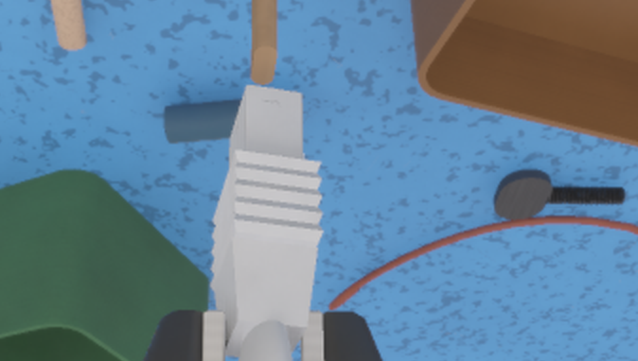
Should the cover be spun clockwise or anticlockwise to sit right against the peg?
anticlockwise
